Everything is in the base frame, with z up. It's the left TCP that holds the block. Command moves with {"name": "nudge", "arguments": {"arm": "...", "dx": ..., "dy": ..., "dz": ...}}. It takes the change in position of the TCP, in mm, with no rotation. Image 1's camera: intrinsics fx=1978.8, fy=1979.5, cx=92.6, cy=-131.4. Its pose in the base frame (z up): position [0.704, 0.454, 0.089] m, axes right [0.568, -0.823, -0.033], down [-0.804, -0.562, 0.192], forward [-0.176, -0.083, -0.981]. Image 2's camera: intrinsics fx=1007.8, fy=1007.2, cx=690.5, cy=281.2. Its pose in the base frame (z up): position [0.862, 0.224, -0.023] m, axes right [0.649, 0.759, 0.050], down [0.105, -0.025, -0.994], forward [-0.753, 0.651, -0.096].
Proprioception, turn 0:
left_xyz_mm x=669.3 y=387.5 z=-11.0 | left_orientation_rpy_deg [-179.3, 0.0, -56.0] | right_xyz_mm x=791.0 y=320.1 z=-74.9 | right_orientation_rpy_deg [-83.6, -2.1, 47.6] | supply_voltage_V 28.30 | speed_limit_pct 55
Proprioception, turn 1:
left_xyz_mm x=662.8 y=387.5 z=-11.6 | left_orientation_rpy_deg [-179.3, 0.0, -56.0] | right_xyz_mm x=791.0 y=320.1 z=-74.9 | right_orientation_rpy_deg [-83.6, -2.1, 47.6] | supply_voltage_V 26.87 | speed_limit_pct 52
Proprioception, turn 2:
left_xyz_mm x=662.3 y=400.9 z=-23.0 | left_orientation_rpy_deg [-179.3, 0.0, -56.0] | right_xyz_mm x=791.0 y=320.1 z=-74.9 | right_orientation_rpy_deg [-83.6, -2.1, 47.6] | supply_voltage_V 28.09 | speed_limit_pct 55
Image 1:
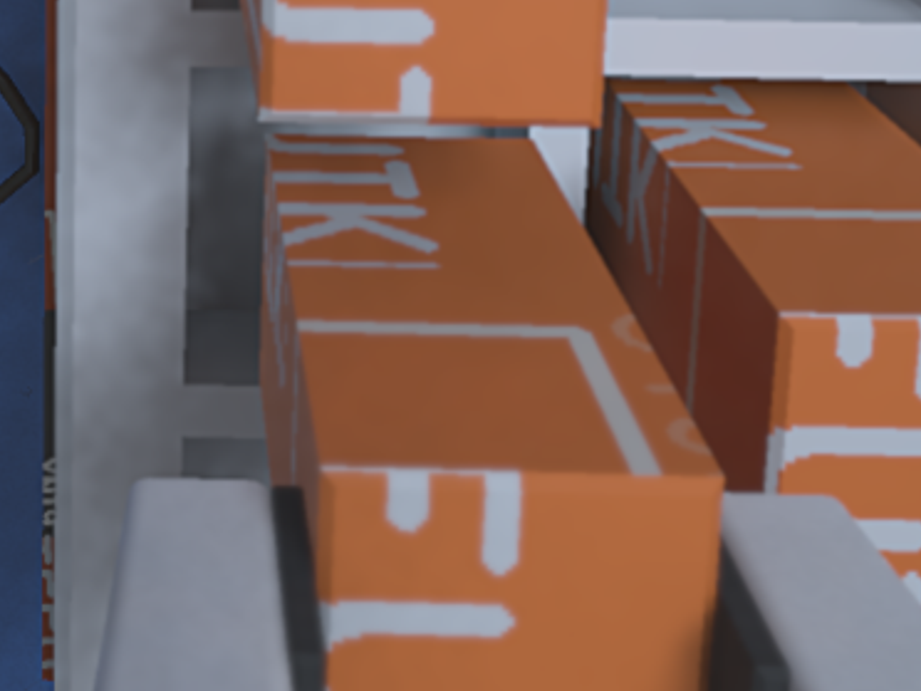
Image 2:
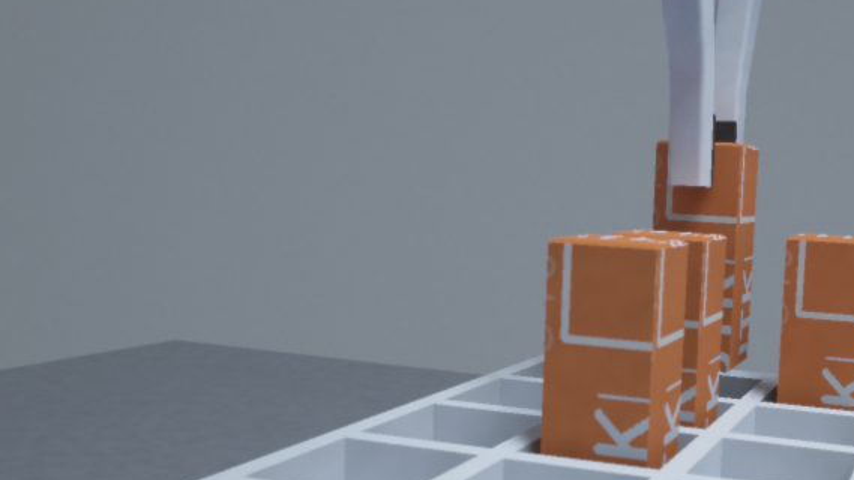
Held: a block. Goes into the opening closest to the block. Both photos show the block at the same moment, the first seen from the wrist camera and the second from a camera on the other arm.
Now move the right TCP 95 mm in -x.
{"name": "nudge", "arguments": {"arm": "right", "dx": -95.0, "dy": 0.0, "dz": 0.0}}
